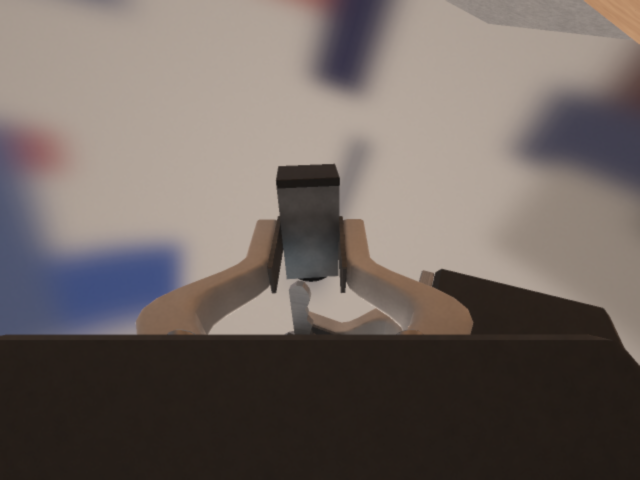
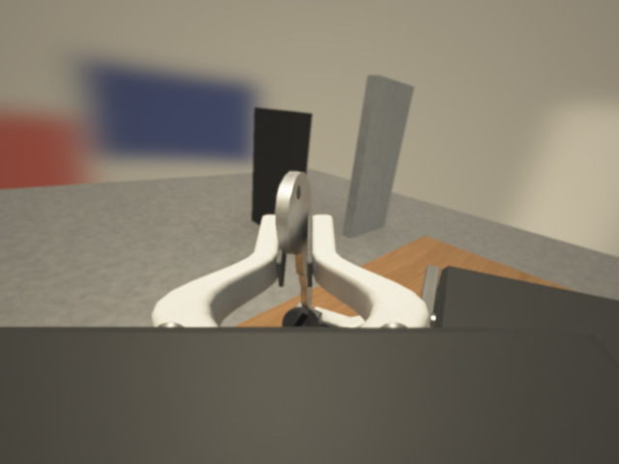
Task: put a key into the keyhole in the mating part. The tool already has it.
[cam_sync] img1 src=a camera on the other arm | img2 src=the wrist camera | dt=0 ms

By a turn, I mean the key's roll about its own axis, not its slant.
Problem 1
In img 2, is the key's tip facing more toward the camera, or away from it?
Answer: away
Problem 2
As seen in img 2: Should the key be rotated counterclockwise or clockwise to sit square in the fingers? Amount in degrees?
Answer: 13° counterclockwise
